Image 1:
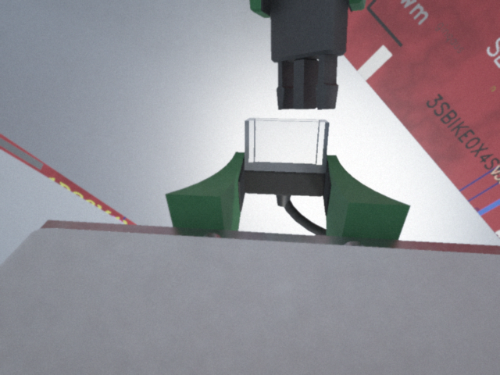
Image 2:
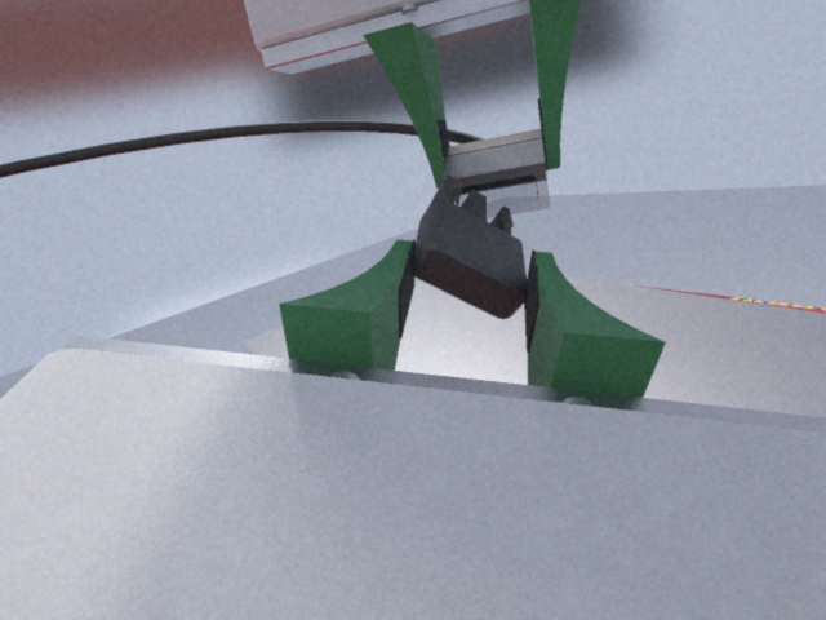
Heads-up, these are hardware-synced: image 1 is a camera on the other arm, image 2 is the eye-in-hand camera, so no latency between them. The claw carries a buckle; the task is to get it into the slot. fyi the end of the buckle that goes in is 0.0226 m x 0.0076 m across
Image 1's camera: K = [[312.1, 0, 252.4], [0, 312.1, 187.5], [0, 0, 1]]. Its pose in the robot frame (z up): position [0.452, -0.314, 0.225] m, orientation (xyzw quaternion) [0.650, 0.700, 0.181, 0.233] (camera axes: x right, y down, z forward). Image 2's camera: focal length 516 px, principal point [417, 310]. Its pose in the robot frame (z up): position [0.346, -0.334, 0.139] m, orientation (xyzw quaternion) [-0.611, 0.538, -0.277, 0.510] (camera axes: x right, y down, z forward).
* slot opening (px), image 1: [286, 119]
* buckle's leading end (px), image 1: [305, 109]
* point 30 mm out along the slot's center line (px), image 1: [290, 28]
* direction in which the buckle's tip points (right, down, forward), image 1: [0.03, 0.96, 0.27]
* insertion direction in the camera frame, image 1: [-0.01, 0.96, 0.29]
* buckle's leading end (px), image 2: [472, 202]
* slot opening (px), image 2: [495, 194]
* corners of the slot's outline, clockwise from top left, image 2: [452, 188], [535, 174], [538, 201], [458, 214]
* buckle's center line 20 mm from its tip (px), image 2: [471, 240]
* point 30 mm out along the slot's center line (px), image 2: [492, 251]
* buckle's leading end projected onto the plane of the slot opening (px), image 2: [472, 196]
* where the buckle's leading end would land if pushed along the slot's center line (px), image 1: [304, 120]

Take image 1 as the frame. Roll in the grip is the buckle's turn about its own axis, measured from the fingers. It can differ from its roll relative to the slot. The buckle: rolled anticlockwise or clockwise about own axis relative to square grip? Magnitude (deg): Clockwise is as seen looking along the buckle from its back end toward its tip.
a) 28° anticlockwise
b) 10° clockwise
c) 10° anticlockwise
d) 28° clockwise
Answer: d

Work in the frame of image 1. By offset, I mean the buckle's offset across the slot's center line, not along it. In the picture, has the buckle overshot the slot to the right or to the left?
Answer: It has overshot to the right.

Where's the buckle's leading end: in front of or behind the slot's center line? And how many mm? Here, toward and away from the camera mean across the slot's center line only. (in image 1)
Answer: in front, 0.5 mm

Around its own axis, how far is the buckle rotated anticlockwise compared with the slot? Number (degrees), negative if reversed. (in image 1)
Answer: -43

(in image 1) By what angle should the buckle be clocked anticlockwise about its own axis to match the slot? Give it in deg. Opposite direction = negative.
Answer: 43

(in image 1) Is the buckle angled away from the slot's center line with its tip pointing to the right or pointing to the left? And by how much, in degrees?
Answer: right, 3°

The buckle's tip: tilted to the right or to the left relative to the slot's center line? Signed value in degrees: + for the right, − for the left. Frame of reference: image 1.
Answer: 3

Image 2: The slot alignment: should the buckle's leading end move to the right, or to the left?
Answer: right

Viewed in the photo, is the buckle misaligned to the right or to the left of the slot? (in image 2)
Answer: Left

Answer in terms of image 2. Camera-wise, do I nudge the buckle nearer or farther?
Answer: nearer
